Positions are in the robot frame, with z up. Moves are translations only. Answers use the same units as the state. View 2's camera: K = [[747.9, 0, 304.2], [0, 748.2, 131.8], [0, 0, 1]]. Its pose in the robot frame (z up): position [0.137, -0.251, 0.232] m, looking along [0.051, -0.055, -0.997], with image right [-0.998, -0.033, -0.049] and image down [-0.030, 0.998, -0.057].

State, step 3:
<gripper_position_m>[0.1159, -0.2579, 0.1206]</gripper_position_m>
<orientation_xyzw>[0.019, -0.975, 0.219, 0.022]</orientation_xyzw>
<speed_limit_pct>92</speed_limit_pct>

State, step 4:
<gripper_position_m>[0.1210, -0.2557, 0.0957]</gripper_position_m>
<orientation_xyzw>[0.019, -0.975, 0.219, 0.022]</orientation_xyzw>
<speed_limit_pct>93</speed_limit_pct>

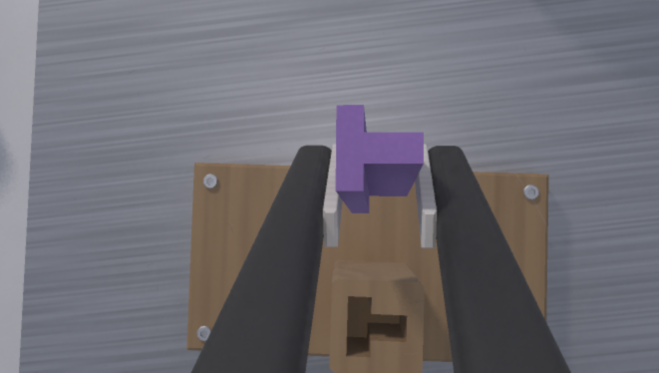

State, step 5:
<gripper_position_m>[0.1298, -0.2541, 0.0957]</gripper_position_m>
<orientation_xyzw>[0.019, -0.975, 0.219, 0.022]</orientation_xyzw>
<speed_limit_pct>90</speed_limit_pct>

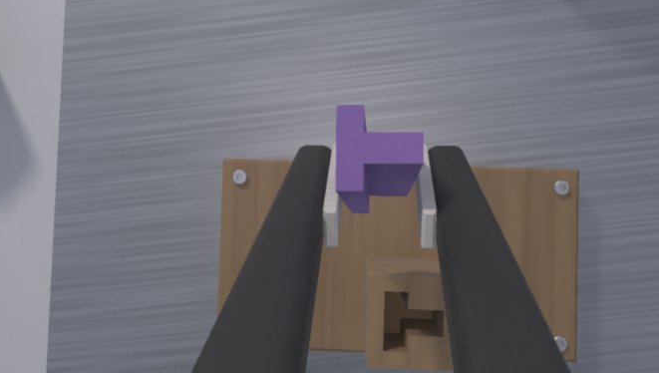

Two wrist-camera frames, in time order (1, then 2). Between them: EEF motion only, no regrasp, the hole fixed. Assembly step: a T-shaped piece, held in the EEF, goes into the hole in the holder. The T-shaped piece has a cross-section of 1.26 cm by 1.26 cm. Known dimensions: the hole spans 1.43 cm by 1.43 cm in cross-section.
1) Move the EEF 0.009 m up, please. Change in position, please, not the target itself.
[0.0000, 0.0000, 0.0090]
